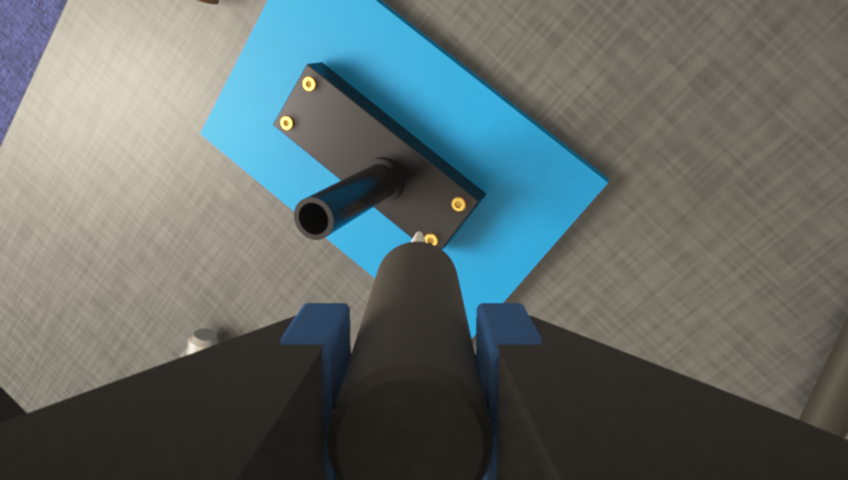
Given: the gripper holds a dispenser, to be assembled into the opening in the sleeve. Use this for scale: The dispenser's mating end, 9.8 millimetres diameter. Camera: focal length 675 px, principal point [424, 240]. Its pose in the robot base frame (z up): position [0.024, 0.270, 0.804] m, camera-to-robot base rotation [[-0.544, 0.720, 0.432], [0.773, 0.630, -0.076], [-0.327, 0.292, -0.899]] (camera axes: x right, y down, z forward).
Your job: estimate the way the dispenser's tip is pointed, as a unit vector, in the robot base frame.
[0.30, -0.18, -0.94]

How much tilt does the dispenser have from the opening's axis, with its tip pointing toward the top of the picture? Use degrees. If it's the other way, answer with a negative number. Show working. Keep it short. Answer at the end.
Tip at [419, 235]
50 mm back along its center line: [417, 275]
If it were straight, that would be at [338, 303]
The difference has a component of 32.4 px toward the top of the picture
At about 4.54 px/mm, that's 32.4 / 4.54 = 7.1 mm
Its back end leans asin(7.1 / 50) = 8° that way, so its tip points toward the bottom of the picture
Final answer: -8

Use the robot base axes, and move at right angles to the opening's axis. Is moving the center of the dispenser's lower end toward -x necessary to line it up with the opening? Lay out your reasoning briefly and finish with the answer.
Move to the right ≈ -42.6 mm, along [-0.58, 0.82, 0.00]
Move toward the bottom of the picture ≈ 4.5 mm, along [0.82, 0.58, 0.00]
x: -42.6 × -0.58 + 4.5 × 0.82 = 28.4 mm
Final answer: No

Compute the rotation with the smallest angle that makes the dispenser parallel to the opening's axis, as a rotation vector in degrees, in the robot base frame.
[11, 18, 0]

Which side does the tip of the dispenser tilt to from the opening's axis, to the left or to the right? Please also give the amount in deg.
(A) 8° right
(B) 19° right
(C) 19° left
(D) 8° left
C

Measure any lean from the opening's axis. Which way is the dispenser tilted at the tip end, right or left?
Left

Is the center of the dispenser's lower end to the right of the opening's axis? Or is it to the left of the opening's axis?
Right

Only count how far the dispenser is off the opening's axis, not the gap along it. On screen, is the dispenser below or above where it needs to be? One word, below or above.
above

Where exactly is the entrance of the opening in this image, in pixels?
[313, 218]

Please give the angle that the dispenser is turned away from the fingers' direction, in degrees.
0°

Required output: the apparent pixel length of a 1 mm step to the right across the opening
2.8

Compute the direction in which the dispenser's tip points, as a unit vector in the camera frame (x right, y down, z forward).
[0.00, -0.17, 0.99]

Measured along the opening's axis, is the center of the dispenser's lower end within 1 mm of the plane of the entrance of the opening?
No

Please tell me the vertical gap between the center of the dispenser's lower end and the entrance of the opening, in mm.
18.7 mm

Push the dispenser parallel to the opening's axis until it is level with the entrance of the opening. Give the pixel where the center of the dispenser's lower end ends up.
[439, 217]

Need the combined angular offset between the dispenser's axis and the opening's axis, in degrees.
21°
